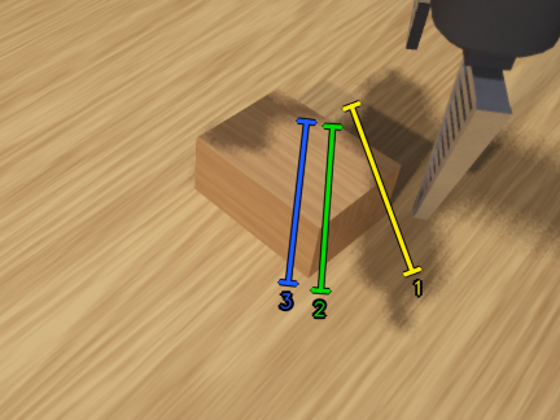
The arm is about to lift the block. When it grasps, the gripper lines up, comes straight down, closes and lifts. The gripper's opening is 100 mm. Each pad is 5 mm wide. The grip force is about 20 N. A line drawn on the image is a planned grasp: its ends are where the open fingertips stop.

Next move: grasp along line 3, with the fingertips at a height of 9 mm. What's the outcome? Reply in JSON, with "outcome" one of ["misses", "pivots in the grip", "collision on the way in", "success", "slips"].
{"outcome": "success"}
